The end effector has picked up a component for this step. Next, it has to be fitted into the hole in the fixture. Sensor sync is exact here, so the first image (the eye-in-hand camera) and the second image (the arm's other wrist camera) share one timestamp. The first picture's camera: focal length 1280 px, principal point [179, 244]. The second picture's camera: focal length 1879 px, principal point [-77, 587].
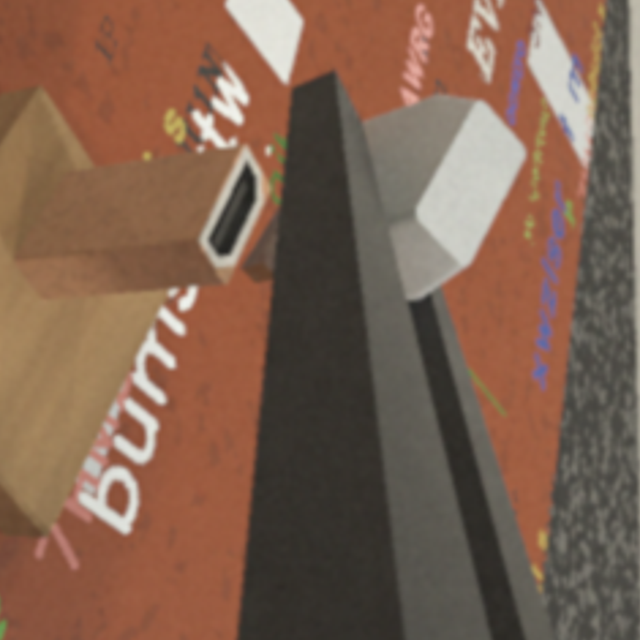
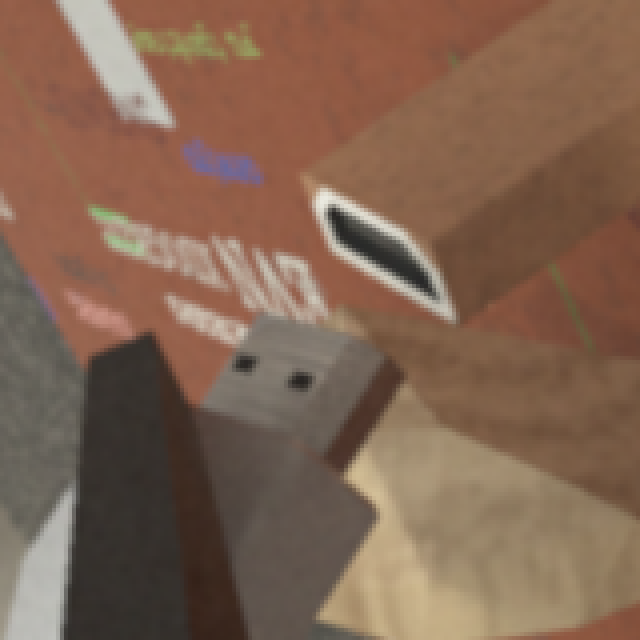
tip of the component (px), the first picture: [280, 235]
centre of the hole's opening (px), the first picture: [235, 212]
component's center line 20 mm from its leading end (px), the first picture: [398, 202]
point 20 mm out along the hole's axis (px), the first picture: [386, 194]
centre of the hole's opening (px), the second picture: [377, 247]
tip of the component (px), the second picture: [323, 338]
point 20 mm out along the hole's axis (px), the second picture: [153, 402]
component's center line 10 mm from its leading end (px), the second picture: [247, 457]
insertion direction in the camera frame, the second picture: [0.82, -0.57, 0.03]
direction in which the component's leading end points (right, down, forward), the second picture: [0.54, -0.84, 0.02]
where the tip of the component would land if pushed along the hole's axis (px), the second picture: [418, 272]
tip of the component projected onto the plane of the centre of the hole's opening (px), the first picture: [220, 241]
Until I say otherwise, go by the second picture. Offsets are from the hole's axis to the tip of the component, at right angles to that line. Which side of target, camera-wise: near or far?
Near.
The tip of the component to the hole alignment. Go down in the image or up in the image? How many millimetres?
3.1 mm up
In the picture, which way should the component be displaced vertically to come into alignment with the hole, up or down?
Up
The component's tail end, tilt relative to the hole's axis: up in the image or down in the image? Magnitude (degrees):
23° down
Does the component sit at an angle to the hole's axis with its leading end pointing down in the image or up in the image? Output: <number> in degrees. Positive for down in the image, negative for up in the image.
-23
